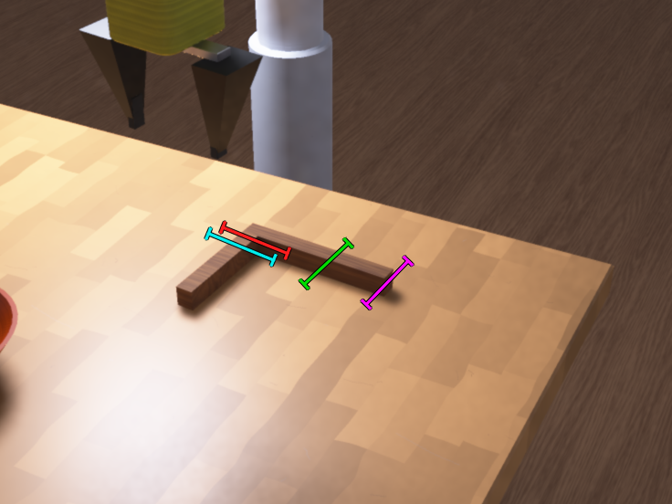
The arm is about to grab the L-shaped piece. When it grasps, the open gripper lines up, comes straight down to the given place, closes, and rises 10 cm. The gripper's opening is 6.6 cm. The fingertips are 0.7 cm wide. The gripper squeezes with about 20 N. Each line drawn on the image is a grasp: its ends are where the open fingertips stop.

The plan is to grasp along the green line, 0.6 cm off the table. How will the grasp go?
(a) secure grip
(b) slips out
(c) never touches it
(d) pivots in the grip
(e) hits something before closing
a
